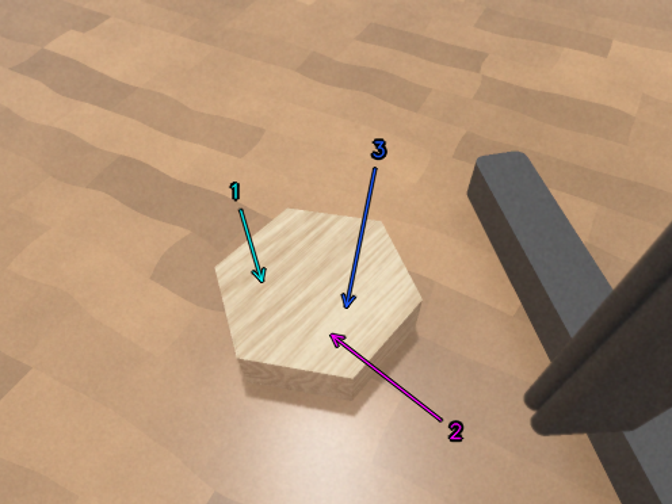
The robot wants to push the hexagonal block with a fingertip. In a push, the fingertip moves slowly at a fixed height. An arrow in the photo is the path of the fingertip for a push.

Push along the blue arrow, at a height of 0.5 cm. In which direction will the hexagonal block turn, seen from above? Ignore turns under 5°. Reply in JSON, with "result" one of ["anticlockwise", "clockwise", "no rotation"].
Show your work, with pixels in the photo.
The push goes from (375, 168) to (346, 306).
In the photo, it goes mostly down.
The center of mass is at (317, 297). Projected to the push's height, it's at (317, 304).
The push's line passes right of the center of mass.
Pushing down, right of the center of mass, turns it clockwise.
Answer: {"result": "clockwise"}
